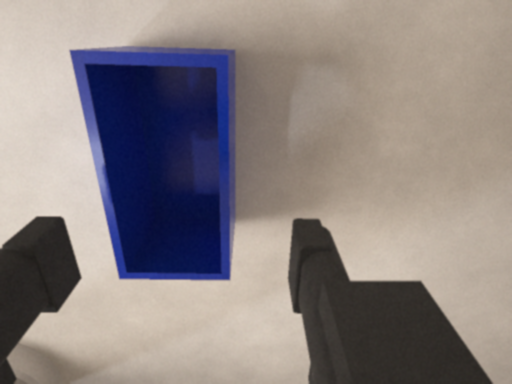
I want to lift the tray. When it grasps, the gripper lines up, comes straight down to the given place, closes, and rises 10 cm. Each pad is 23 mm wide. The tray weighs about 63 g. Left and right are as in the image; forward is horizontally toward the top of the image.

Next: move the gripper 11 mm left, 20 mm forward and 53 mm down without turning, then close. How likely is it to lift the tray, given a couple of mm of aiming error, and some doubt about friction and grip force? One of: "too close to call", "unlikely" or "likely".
likely

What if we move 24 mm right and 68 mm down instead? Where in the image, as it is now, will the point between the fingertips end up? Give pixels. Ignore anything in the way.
(252, 172)

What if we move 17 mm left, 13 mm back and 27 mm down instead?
(158, 236)

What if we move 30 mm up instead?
(159, 323)
